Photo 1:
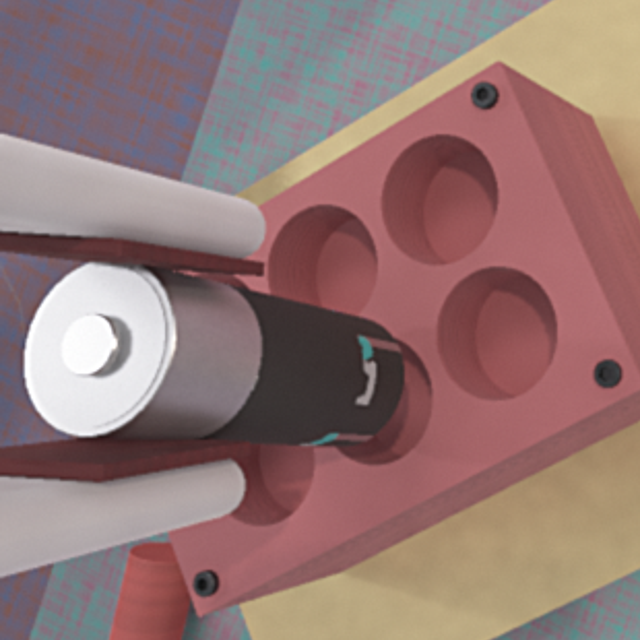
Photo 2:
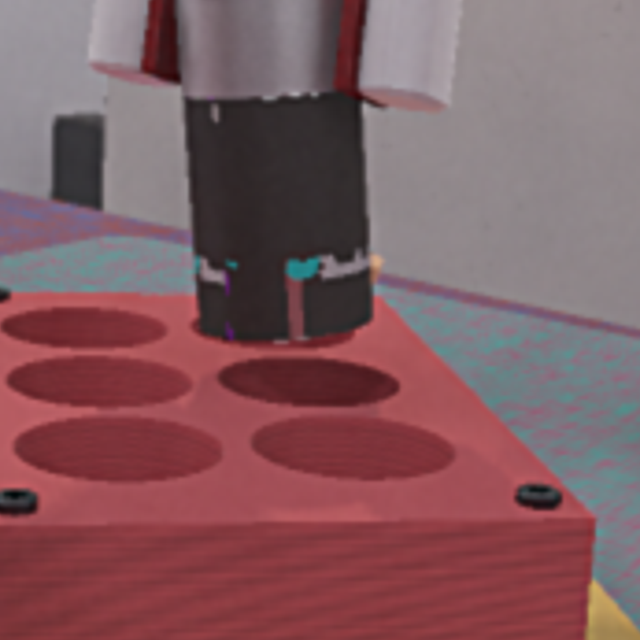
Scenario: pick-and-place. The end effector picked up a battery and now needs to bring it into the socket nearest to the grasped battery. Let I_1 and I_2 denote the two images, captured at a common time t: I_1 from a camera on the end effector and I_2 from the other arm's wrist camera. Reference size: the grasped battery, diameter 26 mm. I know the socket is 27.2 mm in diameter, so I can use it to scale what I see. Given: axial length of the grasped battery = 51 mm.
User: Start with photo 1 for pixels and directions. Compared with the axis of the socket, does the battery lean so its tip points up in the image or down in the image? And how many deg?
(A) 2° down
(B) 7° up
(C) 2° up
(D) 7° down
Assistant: D
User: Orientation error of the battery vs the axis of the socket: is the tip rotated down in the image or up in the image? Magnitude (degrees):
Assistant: down, 7°
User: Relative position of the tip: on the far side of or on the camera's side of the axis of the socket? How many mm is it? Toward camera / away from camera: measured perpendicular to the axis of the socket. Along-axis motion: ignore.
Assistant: camera's side, 0.5 mm
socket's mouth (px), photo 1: (374, 399)
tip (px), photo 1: (347, 381)
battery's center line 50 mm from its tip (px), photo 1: (96, 345)
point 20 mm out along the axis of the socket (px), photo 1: (298, 403)
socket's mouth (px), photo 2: (308, 380)
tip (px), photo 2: (286, 324)
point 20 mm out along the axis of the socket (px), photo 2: (315, 248)
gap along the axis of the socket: 8.1 mm
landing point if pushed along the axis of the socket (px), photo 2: (283, 377)
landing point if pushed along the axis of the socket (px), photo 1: (376, 380)
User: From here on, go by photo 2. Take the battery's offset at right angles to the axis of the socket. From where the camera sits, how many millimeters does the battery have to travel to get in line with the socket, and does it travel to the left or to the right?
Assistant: 3.7 mm, to the right
